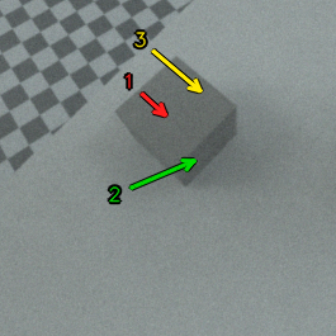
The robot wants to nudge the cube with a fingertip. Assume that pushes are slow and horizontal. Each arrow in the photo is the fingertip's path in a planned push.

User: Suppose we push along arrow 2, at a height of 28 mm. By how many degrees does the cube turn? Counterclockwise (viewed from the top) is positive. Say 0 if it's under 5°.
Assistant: 39
